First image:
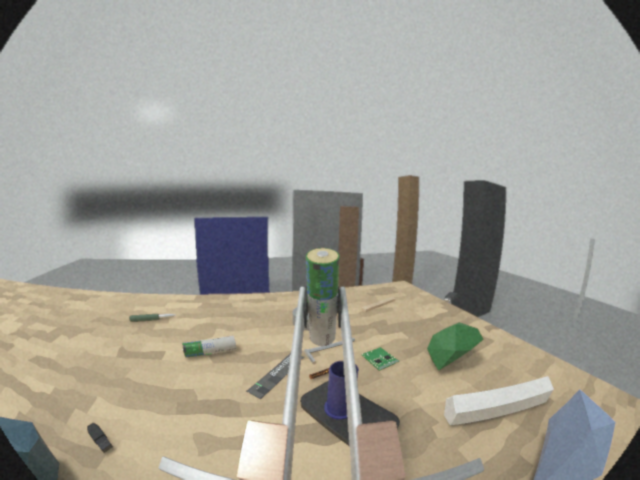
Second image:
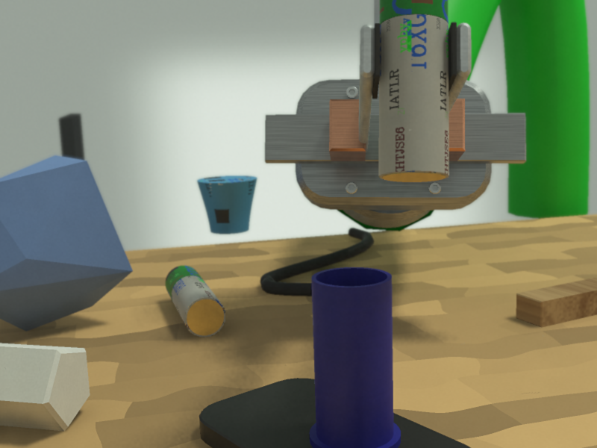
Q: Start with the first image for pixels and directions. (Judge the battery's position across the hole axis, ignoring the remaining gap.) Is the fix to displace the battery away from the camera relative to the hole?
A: No
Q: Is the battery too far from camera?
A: Yes
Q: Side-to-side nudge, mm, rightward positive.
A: 17.1 mm
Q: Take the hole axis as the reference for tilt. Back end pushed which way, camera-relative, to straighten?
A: Away from the camera.
